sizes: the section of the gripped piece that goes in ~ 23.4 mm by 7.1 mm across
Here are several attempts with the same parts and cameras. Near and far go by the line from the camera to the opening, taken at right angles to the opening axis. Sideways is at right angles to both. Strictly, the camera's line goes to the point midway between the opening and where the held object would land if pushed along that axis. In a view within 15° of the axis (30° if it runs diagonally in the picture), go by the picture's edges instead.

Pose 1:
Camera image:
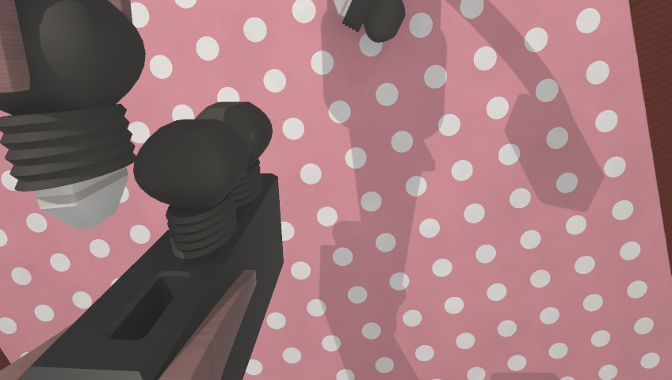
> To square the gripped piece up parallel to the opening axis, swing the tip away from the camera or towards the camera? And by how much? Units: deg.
Away, 7°
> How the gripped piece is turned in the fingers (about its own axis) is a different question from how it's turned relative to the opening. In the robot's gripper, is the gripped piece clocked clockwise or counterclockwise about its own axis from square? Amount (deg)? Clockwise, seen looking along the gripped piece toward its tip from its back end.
Counterclockwise, 6°
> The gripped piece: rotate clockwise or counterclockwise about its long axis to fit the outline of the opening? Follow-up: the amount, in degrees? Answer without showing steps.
Clockwise, 8°
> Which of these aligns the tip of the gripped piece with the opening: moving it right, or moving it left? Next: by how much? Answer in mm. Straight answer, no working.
Right, 6.9 mm
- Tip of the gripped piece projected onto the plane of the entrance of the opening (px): (120, 304)
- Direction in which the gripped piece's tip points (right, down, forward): [0.08, 0.96, 0.28]

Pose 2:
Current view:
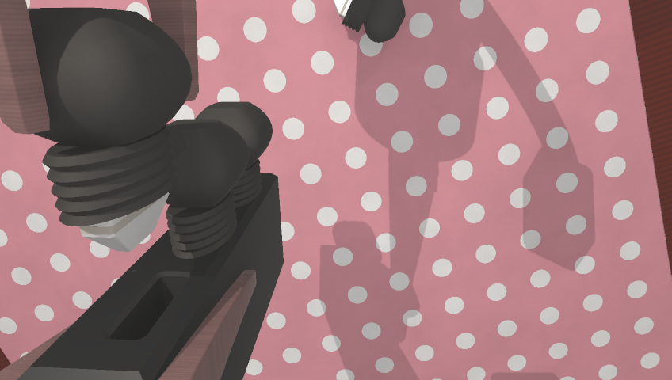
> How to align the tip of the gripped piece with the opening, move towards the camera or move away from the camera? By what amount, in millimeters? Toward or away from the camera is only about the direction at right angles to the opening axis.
Towards, 0.2 mm
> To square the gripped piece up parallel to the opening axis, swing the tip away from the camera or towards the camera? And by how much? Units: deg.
0°
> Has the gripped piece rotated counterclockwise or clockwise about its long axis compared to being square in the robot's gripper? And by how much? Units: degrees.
Counterclockwise, 17°
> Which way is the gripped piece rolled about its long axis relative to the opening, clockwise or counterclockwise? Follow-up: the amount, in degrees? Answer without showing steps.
Clockwise, 1°
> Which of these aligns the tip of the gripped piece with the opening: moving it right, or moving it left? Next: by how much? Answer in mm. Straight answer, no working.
Right, 0.4 mm
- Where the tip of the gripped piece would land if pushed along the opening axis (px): (150, 301)
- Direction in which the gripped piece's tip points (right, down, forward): [0.01, 0.93, 0.36]

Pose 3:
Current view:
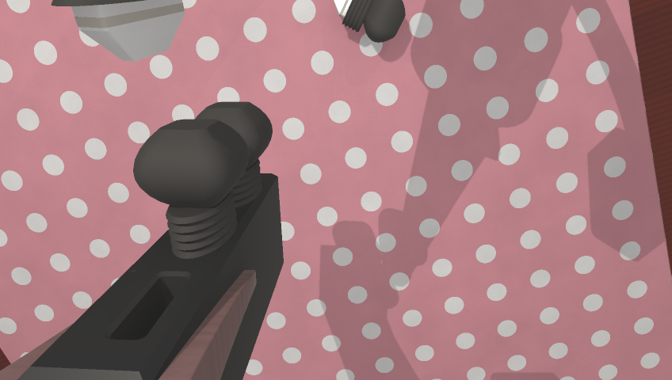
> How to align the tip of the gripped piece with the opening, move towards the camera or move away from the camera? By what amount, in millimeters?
Towards, 7.1 mm
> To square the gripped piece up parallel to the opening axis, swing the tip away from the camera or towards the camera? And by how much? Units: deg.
Towards, 9°
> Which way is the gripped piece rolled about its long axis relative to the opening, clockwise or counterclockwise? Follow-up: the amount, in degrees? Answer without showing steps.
Clockwise, 15°
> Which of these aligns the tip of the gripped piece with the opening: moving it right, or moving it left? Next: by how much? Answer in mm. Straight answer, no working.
Left, 8.8 mm
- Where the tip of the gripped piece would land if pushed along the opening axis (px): (185, 276)
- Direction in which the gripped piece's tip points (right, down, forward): [0.01, 0.85, 0.53]
